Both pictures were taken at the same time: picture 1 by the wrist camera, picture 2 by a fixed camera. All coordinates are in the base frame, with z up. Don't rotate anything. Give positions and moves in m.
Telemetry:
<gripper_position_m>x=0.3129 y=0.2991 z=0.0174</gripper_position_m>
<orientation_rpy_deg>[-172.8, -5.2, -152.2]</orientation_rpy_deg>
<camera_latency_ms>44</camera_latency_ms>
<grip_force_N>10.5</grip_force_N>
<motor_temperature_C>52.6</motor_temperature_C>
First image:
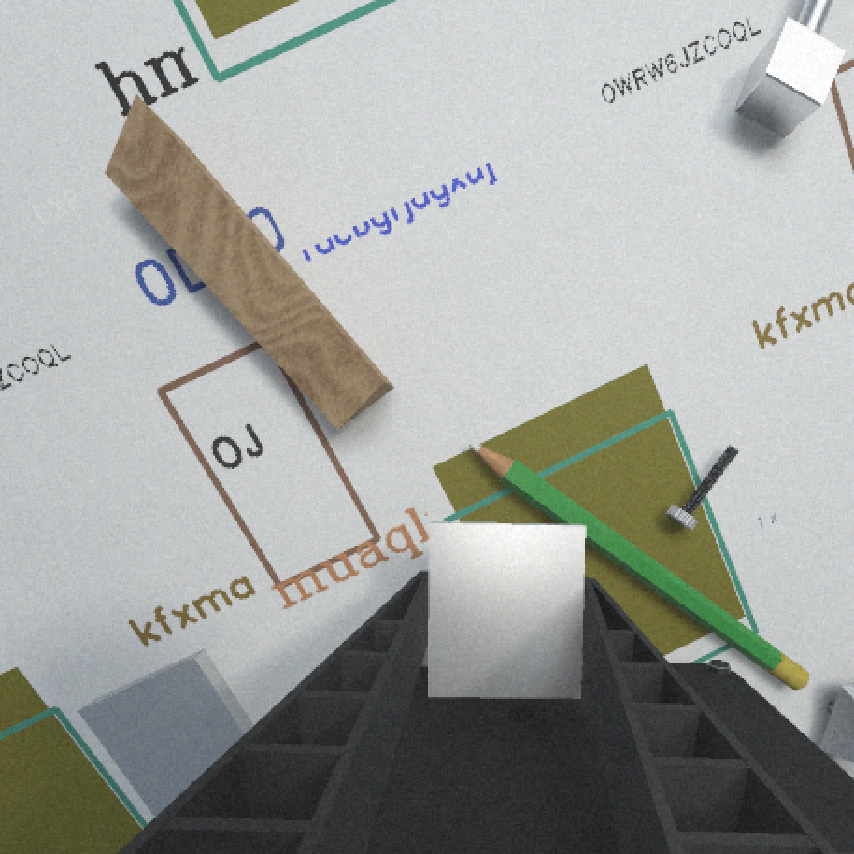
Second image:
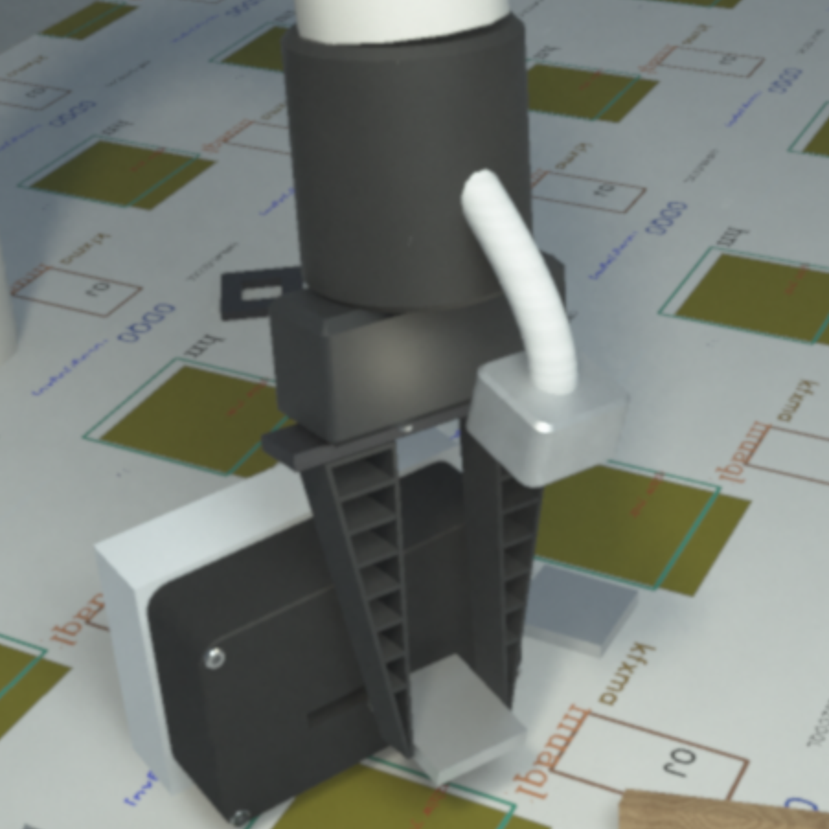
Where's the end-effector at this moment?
x=0.3129 y=0.2991 z=0.0174
